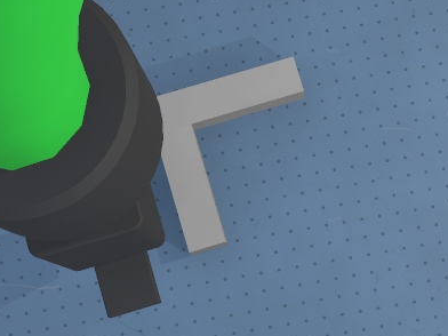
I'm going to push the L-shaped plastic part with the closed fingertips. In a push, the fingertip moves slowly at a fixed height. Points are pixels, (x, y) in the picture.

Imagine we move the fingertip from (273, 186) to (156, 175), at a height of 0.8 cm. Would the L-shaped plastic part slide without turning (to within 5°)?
No
